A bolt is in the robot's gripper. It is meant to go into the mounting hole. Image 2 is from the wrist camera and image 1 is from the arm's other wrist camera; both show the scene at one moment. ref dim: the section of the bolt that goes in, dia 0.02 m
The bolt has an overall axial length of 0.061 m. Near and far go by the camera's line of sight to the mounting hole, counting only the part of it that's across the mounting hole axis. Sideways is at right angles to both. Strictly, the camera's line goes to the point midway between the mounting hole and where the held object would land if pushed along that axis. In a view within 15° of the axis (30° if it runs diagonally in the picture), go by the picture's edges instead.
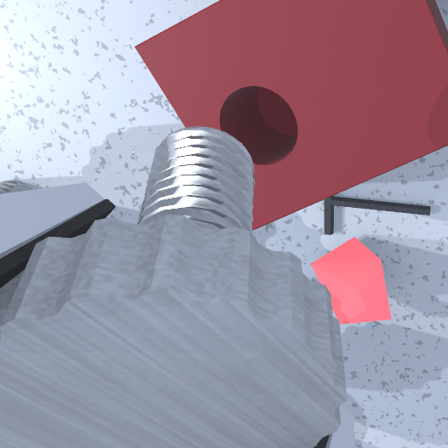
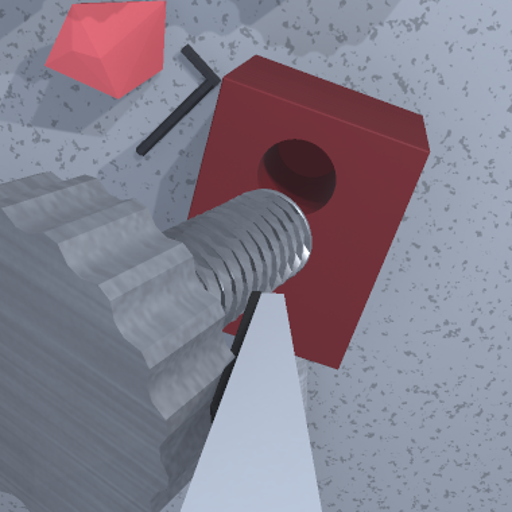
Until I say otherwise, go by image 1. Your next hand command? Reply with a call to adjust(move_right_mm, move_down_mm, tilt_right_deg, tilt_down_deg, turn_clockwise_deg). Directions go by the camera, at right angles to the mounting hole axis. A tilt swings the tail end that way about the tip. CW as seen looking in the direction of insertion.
adjust(0.0, 0.0, -13, -17, 0)
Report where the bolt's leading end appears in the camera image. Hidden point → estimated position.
(206, 166)
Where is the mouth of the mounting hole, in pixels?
(258, 126)
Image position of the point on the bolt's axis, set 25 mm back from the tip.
(194, 244)
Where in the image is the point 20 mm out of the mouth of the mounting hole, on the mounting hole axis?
(233, 146)
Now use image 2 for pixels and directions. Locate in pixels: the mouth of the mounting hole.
(296, 178)
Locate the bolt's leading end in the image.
(272, 233)
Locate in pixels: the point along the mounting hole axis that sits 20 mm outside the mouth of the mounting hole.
(284, 205)
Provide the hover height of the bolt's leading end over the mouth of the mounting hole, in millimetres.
36.6
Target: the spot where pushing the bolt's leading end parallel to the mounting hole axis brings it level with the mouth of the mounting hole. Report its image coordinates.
(296, 178)
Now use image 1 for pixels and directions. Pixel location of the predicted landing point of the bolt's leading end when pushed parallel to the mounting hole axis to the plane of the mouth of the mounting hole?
(258, 126)
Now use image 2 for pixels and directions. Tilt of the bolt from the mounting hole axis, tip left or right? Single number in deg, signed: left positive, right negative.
-21
